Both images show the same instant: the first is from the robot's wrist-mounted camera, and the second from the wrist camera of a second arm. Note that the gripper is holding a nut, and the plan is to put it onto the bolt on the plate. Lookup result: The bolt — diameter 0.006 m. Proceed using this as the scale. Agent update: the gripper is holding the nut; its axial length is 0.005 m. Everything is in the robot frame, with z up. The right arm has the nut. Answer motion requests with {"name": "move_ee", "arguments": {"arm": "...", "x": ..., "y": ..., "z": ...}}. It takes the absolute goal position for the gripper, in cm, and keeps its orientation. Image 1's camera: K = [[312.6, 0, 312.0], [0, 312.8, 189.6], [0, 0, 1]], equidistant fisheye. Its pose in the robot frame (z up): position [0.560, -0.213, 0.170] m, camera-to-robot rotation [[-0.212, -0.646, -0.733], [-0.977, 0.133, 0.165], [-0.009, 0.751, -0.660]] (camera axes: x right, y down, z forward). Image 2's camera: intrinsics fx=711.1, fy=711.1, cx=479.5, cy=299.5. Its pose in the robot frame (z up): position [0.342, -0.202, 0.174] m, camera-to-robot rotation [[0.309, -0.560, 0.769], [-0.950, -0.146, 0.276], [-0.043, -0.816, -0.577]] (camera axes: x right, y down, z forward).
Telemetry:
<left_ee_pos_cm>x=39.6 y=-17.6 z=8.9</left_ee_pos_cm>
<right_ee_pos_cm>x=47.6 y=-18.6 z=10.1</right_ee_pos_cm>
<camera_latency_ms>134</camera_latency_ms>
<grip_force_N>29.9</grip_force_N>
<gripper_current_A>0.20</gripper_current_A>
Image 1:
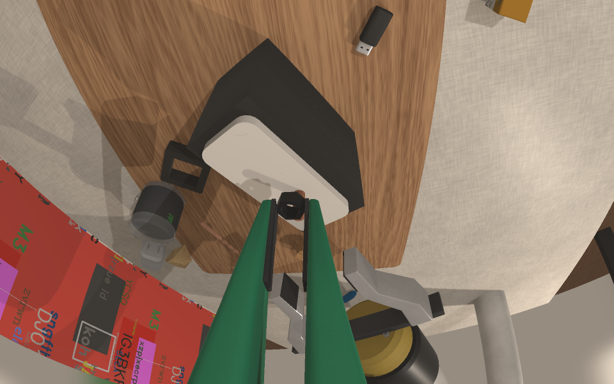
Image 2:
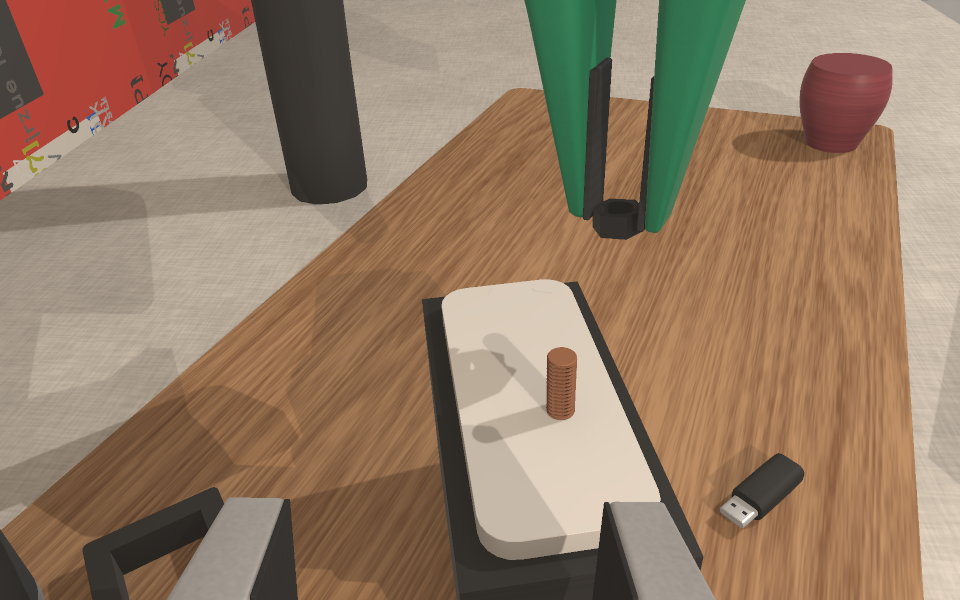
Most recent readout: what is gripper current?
0.20 A

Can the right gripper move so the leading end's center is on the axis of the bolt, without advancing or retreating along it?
{"name": "move_ee", "arguments": {"arm": "right", "x": 44.8, "y": -18.1, "z": 10.1}}
